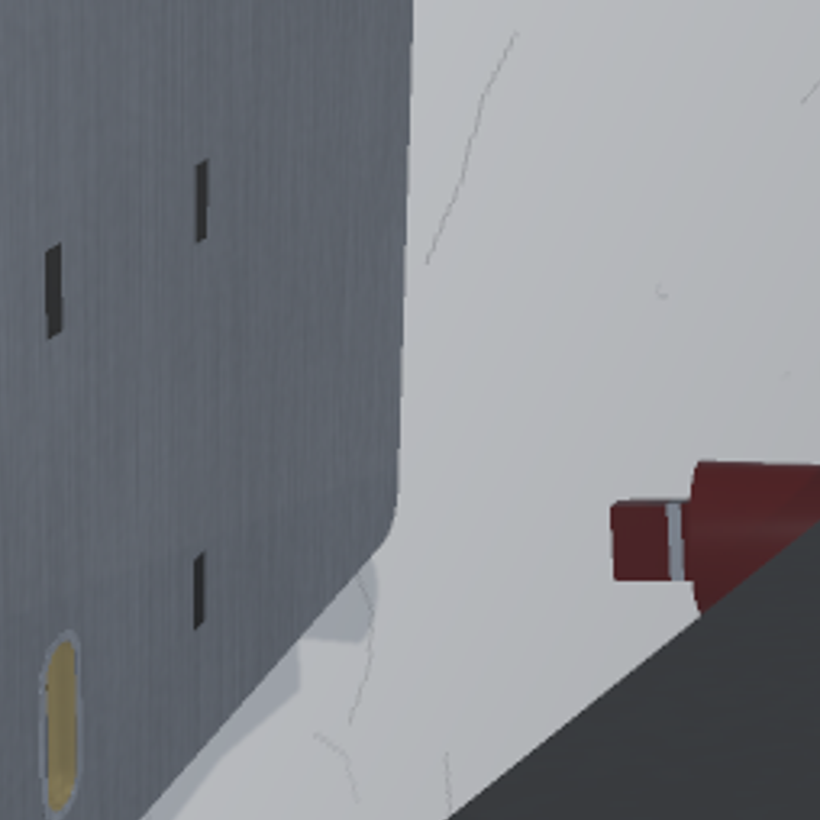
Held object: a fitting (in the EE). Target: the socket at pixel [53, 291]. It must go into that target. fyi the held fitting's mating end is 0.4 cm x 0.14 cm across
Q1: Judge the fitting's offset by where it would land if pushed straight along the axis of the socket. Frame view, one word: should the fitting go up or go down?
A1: up
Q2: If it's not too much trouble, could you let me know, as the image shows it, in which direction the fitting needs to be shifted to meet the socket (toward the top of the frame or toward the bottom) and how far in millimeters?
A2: Toward the top of the frame, 8.4 mm
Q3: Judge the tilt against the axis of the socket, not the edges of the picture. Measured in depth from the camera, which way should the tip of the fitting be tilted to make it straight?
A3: Toward the camera
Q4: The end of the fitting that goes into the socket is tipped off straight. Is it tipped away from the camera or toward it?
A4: away
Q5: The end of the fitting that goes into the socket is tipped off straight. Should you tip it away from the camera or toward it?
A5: toward
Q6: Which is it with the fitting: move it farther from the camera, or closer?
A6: Move it closer to the camera, 15.5 mm.
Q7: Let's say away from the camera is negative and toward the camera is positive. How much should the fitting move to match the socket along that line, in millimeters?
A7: +15.5 mm
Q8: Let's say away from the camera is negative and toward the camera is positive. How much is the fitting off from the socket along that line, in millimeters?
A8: -15.5 mm
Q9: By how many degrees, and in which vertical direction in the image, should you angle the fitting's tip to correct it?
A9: 8° up
